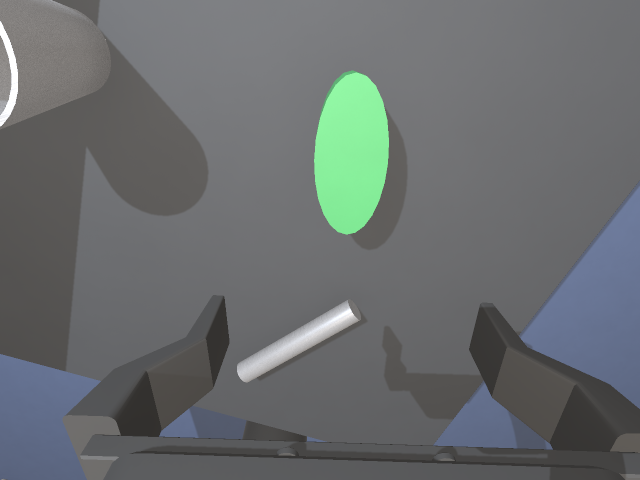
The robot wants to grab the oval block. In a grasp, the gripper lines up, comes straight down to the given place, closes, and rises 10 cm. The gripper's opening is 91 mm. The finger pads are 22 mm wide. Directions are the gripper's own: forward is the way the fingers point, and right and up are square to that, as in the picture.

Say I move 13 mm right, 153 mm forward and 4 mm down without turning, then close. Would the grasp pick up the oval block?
Yes.

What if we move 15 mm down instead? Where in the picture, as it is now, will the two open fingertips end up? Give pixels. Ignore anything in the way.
(230, 351) and (466, 358)

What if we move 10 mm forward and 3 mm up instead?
(232, 299) and (467, 305)

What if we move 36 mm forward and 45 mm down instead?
(252, 347) and (432, 352)
